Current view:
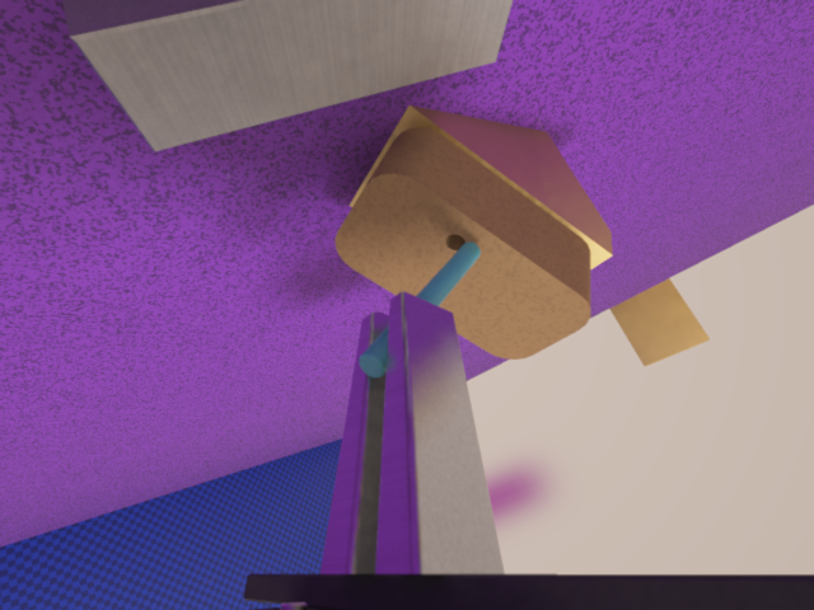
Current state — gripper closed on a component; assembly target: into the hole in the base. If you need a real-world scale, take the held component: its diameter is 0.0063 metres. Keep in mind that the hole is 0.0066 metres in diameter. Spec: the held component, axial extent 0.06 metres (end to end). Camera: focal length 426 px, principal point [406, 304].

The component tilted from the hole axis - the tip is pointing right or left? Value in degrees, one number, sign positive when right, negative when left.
14
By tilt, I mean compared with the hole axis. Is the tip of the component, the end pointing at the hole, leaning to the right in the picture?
Yes
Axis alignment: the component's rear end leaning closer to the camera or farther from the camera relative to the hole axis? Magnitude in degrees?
closer, 11°
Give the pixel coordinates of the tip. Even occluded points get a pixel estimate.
[471, 250]
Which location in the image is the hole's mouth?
[455, 242]
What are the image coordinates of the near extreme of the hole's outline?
[457, 234]
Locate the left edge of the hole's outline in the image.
[445, 239]
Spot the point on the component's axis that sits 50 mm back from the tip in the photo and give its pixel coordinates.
[393, 340]
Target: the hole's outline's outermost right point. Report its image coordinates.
[465, 245]
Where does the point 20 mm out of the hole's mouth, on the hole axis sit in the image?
[441, 285]
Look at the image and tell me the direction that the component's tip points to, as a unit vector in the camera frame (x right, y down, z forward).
[0.47, -0.50, 0.73]
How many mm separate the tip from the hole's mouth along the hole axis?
2.2 mm
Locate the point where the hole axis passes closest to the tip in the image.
[454, 247]
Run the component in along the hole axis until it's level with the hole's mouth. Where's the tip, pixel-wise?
[472, 246]
